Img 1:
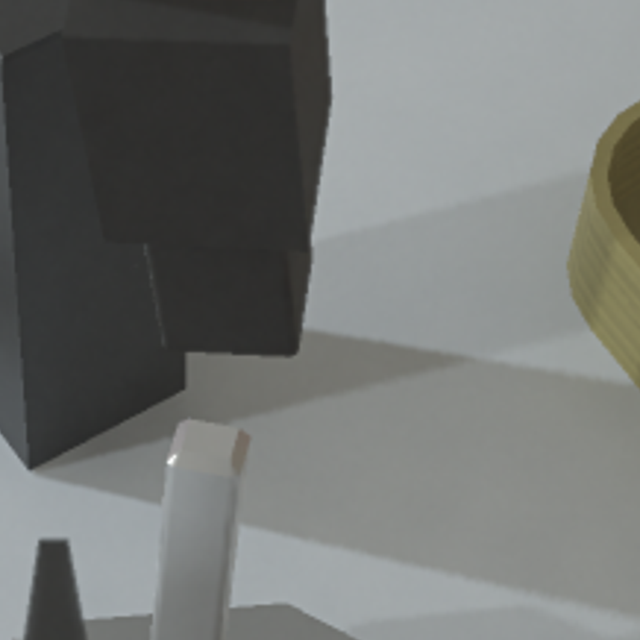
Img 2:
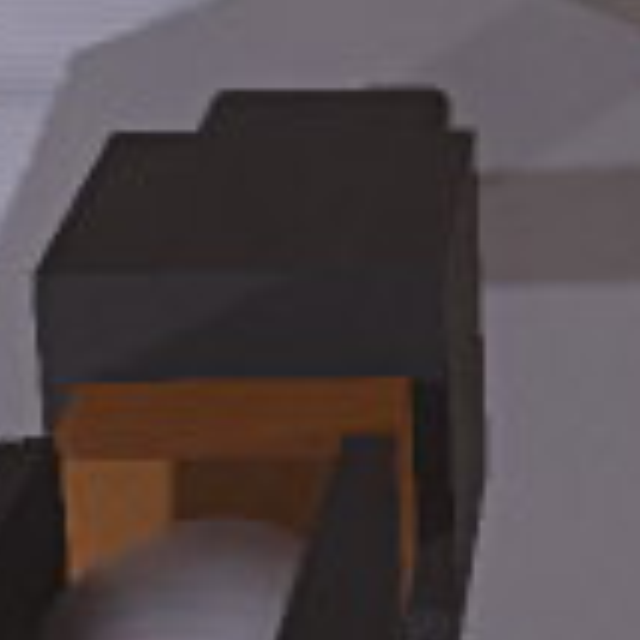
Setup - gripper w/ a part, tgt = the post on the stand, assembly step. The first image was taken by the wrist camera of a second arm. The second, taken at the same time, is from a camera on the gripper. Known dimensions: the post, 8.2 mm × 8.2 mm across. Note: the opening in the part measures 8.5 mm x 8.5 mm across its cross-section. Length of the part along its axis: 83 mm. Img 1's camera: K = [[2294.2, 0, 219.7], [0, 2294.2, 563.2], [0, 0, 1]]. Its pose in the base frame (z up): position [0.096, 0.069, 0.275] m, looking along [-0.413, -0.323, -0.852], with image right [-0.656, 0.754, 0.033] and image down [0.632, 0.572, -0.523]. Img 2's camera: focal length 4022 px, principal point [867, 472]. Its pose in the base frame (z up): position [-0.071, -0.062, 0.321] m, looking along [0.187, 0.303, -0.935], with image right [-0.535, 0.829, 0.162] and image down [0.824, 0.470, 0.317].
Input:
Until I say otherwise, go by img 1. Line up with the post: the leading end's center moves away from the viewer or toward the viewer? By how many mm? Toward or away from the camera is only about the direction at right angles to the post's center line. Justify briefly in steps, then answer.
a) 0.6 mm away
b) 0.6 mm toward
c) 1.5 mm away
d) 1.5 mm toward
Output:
Leading end at [238, 301], post at [210, 439]
Gap along the axis ≈ 17.9 mm
Pushed straight on, it lands at [223, 431]
Its miss has a component of 8.7 px away from the viewer
Scale that way ≈ 5.83 px/mm
Offset = 8.7 / 5.83 = 1.5 mm
Final answer: d

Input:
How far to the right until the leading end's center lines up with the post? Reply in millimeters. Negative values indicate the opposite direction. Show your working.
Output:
Leading end at [238, 301], post at [210, 439]
Gap along the axis ≈ 17.9 mm
Pushed straight on, it lands at [223, 431]
Its miss has a component of 12.7 px to the right
Scale that way ≈ 9.07 px/mm
Offset = 12.7 / 9.07 = 1.4 mm
Final answer: -1.4

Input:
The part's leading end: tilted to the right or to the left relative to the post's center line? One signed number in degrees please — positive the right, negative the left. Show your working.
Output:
Leading end at [238, 301]
30 mm back along its center line: [211, 102]
If it were straight, that would be at [267, 50]
The difference has a component of 49.5 px to the left
At about 10.51 px/mm, that's 49.5 / 10.51 = 4.7 mm
Its back end leans asin(4.7 / 30) = 9° that way, so its leading end points to the right
Final answer: 9

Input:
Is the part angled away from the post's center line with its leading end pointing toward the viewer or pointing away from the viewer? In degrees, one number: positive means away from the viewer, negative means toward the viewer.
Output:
16
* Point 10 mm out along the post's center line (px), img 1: [218, 367]
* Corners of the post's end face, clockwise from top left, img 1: [189, 418], [240, 427], [231, 460], [179, 450]
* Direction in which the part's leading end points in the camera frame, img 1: [0.09, 0.53, 0.84]
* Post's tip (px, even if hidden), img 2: [304, 232]
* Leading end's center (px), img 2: [335, 203]
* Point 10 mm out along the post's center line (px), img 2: [310, 231]
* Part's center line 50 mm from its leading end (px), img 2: [245, 479]
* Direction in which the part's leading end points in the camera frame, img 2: [-0.04, -0.33, 0.94]
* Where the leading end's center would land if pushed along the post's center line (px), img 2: [323, 207]

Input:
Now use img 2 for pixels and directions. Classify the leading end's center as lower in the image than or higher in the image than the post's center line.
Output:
Higher

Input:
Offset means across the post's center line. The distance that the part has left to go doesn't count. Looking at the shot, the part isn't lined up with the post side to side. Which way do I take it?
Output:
Left

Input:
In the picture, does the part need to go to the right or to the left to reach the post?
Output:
It needs to go to the left.

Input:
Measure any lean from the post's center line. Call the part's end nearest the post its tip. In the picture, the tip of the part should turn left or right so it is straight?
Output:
left
